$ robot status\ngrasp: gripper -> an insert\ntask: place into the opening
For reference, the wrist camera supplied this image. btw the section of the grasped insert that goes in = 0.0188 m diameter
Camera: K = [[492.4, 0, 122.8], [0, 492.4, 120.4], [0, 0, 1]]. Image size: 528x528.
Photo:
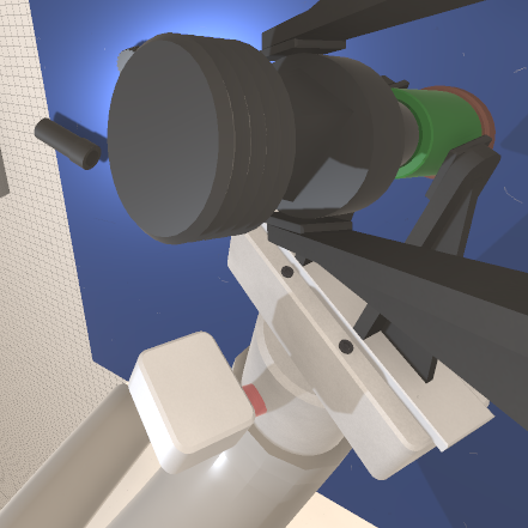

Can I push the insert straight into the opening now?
Yes. It's lined up and straight, so slide it straight in.
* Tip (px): [384, 133]
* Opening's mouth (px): [384, 133]
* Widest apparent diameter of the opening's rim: 73 px
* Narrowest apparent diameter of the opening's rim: 70 px
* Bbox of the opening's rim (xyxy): [351, 96, 422, 170]
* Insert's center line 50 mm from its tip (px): [243, 136]
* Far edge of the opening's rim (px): [351, 134]
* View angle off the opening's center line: 32 deg
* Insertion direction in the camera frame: [0.86, 0.00, 0.50]
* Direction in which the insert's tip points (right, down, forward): [0.86, 0.00, 0.50]
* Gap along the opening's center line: 0.2 mm
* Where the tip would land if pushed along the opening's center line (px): [384, 133]
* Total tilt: 0 deg
